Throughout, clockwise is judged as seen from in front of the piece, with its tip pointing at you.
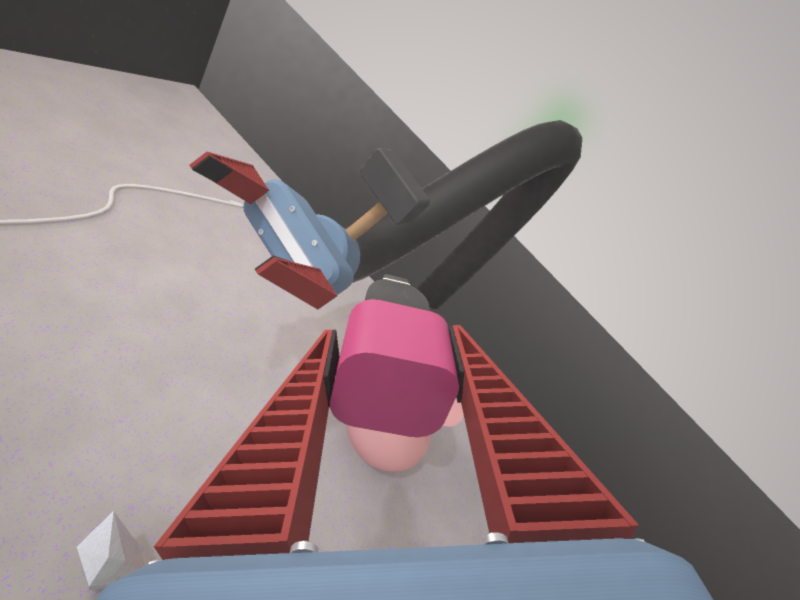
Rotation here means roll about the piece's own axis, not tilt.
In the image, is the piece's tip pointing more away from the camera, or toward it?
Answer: Away

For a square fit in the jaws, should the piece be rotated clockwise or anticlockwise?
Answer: Clockwise
